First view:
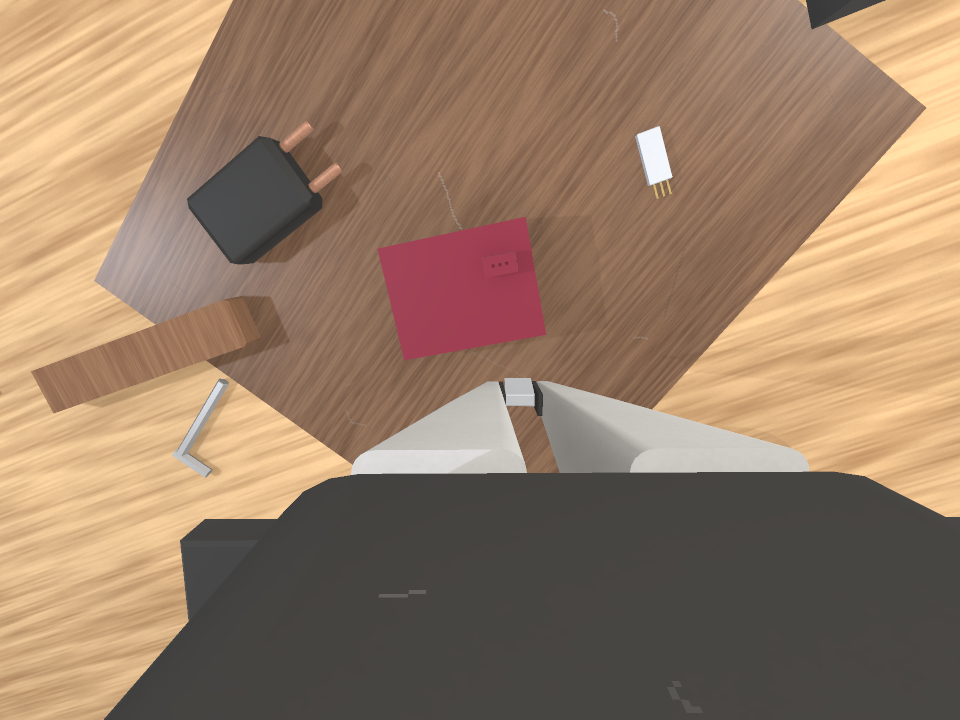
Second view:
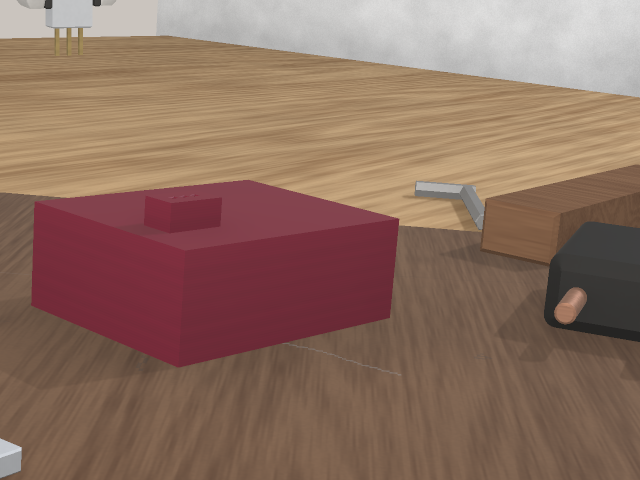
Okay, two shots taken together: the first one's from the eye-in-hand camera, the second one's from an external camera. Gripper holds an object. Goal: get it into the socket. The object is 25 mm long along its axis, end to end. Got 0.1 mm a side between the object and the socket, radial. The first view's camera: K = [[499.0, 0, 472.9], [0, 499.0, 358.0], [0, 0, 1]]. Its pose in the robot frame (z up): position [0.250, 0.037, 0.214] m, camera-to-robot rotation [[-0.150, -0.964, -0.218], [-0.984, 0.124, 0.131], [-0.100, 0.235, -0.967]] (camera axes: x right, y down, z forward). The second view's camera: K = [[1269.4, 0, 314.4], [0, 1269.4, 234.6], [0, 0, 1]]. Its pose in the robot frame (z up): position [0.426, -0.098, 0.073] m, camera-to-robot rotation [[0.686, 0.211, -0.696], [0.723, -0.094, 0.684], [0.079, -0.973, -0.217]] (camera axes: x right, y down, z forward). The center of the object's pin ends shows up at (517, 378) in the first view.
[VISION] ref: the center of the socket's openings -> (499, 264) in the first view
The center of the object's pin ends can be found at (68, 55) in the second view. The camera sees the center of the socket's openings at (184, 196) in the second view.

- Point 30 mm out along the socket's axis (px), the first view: (495, 270)
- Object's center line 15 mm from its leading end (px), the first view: (518, 390)
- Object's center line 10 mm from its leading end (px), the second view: (68, 5)
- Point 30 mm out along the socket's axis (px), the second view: (193, 34)
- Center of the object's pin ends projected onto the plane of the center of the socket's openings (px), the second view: (64, 162)
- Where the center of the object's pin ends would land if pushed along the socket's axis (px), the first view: (517, 362)
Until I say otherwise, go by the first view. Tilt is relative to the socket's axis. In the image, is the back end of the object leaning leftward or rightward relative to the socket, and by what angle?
Rightward, 3°
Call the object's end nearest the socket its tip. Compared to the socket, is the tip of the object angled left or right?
Left.
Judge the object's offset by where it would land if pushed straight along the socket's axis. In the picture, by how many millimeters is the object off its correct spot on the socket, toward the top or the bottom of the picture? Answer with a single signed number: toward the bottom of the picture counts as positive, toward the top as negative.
+37.1 mm
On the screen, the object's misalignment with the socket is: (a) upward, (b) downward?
(b) downward
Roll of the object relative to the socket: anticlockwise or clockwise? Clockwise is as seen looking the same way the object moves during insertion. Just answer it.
Clockwise
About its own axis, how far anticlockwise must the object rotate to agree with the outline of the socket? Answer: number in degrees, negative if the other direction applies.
11
